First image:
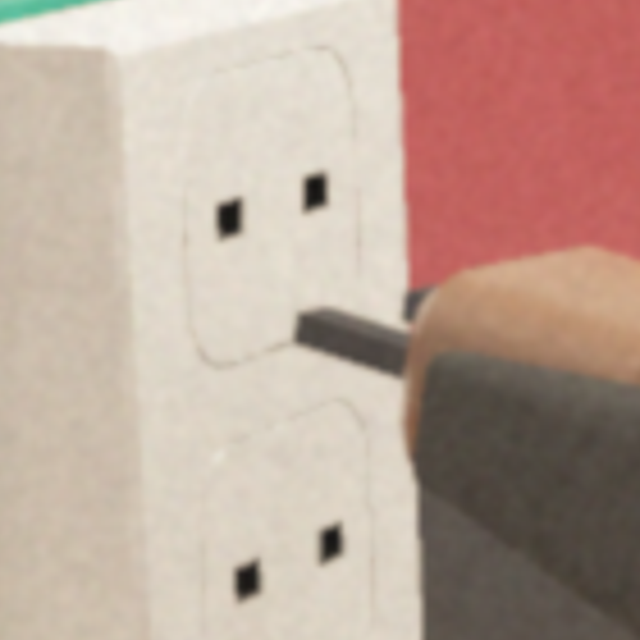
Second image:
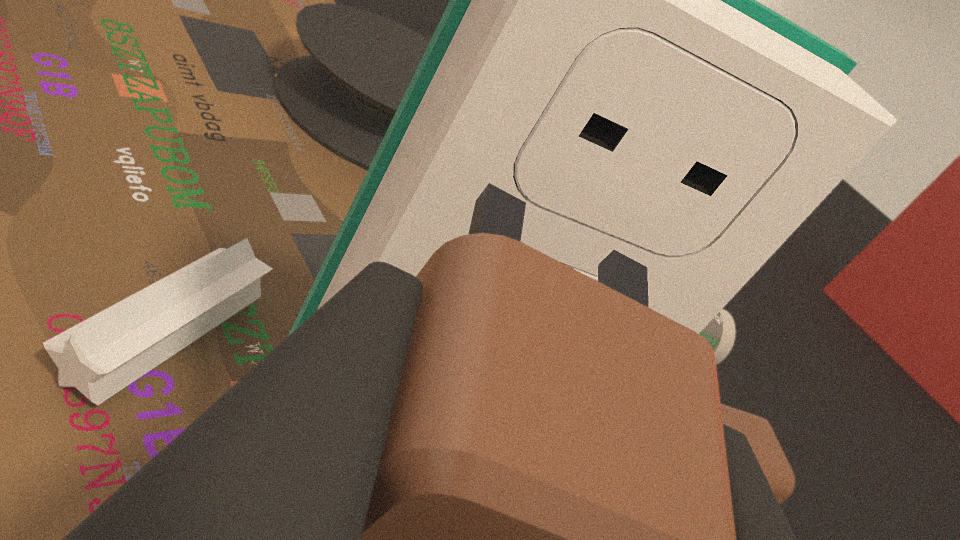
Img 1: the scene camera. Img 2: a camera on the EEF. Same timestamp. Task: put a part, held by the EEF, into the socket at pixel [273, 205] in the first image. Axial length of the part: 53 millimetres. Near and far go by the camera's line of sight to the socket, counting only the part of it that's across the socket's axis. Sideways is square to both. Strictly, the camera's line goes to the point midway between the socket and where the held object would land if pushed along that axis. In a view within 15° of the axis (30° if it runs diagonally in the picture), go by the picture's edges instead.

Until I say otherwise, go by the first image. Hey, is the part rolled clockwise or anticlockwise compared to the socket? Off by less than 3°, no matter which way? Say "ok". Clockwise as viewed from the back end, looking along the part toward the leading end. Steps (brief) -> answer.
Across its leading end, its midline runs from (359, 328) to (364, 296)
Matched to the socket, that would run from (359, 328) to (363, 296)
So it's rolled about 2° clockwise
Final answer: ok
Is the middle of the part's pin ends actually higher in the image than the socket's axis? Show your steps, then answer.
Leading end at (361, 312), socket at (273, 205)
Gap along the axis ≈ 20.8 mm
Pushed straight in, it lands at (207, 304)
Its miss has a component of 102.2 px toward the bottom of the picture
Scale that way ≈ 8.24 px/mm
Offset = 102.2 / 8.24 = 12.4 mm
Final answer: No
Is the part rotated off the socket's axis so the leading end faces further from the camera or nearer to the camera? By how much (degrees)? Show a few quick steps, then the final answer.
If it were straight, the part would be seen about 63° from end-on
It's seen about 58° from end-on
Its back end leans 63 - 58 = 5° nearer to the camera, so its leading end points further from the camera
Final answer: 5° further
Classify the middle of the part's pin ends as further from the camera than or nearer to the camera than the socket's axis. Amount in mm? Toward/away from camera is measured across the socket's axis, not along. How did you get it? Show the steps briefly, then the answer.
The first image: leading end at (361, 312), socket at (273, 205)
The second image: leading end at (563, 232), socket at (655, 156)
Let g be the gap along the axis, d the offset away from the first image's camera, and s the offset downward in the first image
s ≈ 12.4 mm
In the first image it looks 10.9 mm out along the axis: 0.88 g + 0.47 d - 0.01 s = 10.9
In the second image it looks 3.5 mm out along the axis: 0.57 g + 0.77 d + 0.28 s = 3.5
Solving: g = 20.7 mm, d = -15.3 mm
Final answer: 15.3 mm nearer
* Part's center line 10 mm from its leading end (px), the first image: (430, 334)
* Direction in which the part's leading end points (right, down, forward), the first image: [-0.84, -0.30, 0.45]
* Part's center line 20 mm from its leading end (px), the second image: (555, 332)
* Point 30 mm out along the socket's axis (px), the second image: (711, 262)
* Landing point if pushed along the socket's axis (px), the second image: (543, 162)
